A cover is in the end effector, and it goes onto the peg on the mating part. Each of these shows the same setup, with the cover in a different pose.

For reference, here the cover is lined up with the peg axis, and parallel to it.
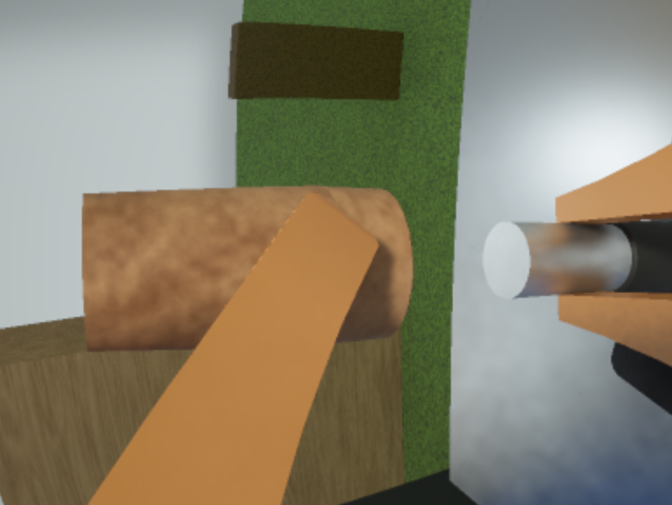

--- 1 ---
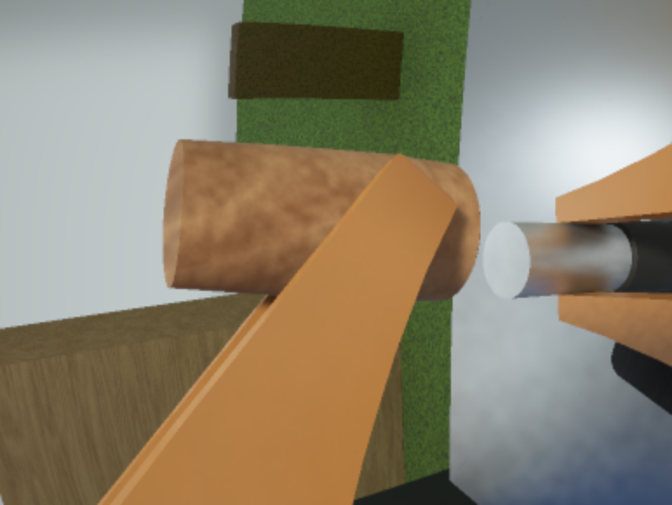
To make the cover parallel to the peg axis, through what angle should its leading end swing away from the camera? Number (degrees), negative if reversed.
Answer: 0
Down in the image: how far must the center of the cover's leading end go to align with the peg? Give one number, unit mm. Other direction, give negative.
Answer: +5
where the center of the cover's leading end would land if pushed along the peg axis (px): [499, 232]
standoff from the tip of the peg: 12 mm

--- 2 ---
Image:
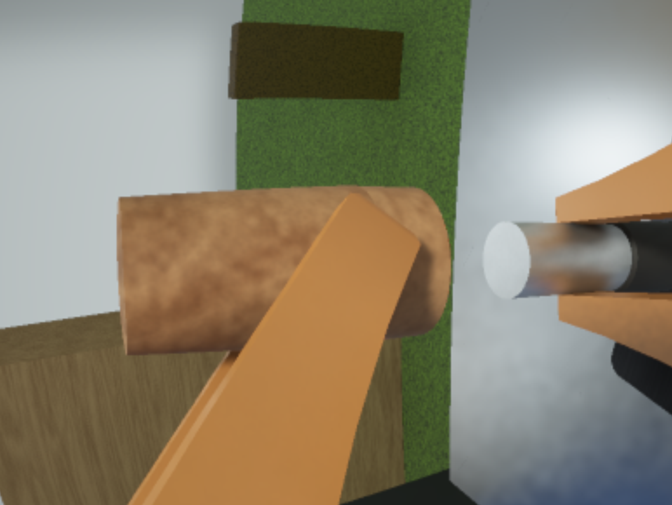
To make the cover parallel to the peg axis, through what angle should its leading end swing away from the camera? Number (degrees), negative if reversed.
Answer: 0
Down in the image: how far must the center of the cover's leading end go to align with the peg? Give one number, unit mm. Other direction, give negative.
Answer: 0
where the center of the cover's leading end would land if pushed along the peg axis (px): [512, 259]
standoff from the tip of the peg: 20 mm

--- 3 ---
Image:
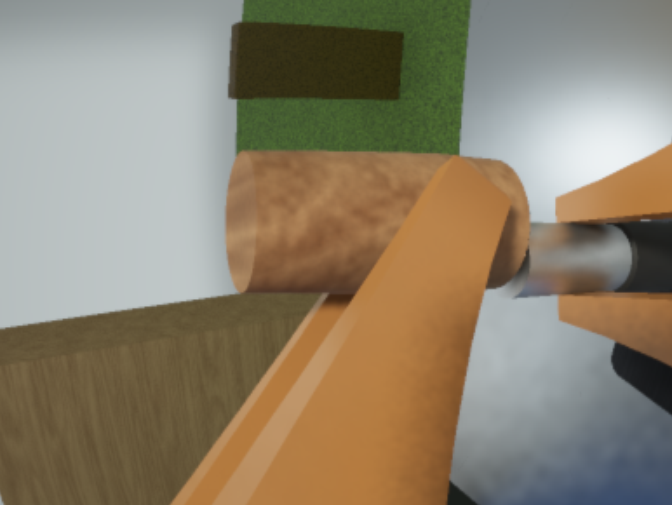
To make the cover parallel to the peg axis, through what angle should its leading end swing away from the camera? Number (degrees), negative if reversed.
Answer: 0
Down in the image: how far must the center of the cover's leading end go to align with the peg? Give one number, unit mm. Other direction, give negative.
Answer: +6
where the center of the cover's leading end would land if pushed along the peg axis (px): [498, 224]
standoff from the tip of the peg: 2 mm

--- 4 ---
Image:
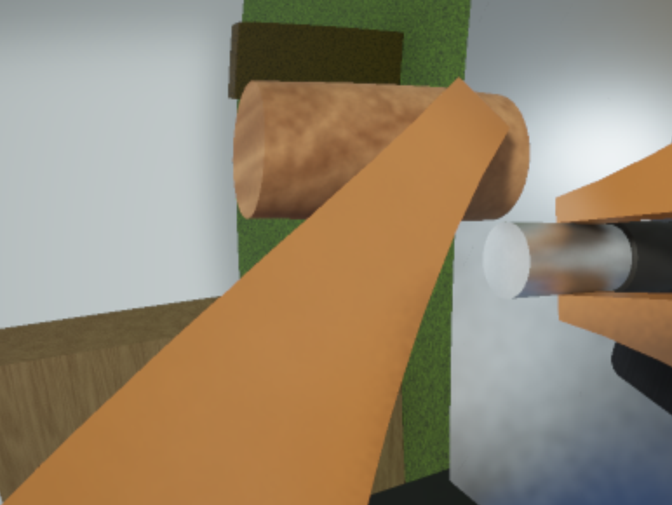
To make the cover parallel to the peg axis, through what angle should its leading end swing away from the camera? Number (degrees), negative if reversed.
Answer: 0
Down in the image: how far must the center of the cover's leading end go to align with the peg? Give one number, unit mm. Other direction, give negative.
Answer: +18
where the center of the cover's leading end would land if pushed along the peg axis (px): [493, 157]
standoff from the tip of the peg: 1 mm
